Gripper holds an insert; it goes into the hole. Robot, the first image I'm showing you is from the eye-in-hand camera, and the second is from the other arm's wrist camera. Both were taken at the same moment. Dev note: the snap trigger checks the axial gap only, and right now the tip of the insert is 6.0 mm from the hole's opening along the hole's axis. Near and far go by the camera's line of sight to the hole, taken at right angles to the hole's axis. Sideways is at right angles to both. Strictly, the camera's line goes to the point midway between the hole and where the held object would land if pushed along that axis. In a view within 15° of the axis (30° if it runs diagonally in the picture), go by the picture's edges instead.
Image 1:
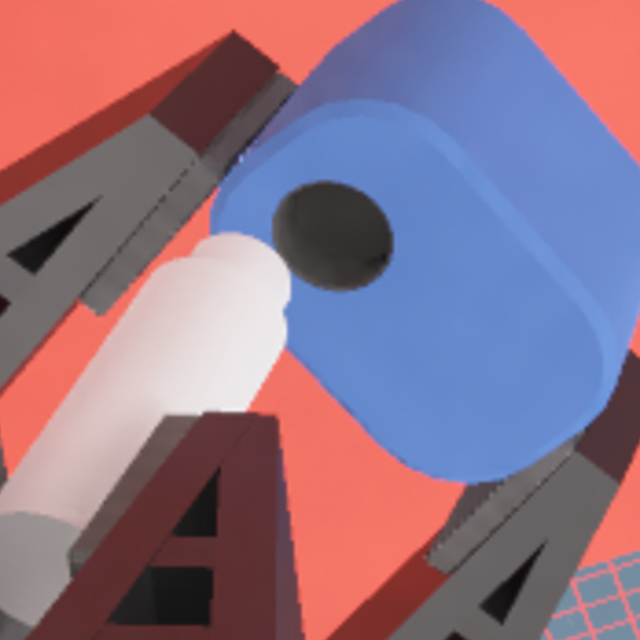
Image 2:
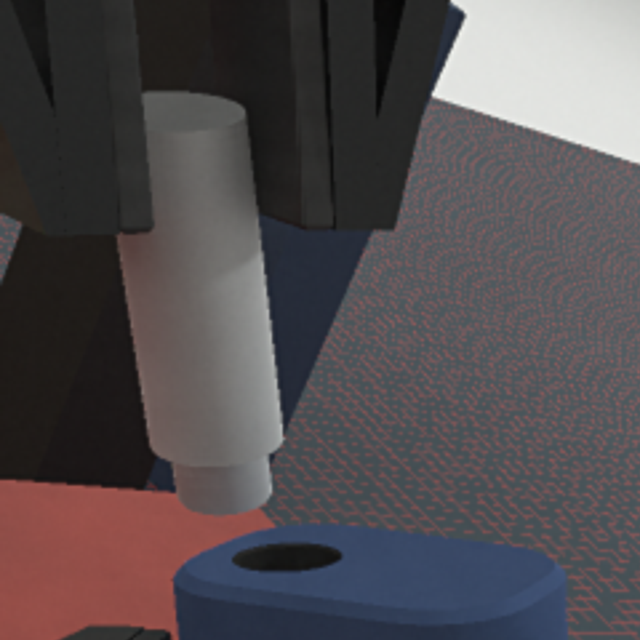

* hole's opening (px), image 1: [332, 236]
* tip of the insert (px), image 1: [242, 273]
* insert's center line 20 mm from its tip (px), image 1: [125, 454]
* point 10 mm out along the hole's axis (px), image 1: [294, 293]
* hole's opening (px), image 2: [287, 557]
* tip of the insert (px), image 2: [225, 495]
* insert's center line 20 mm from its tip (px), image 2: [193, 260]
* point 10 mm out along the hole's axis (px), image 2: [279, 440]
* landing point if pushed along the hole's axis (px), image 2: [231, 566]
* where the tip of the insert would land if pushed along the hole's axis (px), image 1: [266, 239]

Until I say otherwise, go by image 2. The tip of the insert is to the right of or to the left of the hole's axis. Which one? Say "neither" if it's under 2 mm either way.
left

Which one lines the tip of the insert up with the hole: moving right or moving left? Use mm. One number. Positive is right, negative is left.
4.3

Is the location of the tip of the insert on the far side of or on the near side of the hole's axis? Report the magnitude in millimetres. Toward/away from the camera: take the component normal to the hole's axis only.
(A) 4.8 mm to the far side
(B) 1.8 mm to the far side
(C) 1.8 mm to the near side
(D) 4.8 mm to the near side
C

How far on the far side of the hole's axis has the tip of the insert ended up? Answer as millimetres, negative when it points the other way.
-1.8

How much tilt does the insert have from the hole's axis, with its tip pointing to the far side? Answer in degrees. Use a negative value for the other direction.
12.7

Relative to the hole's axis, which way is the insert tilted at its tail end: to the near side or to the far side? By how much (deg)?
12.7° to the near side

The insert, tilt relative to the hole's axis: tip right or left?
right

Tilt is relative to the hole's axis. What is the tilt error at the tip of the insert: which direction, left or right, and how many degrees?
Right, 2.2°

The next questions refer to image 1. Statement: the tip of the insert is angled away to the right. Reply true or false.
true
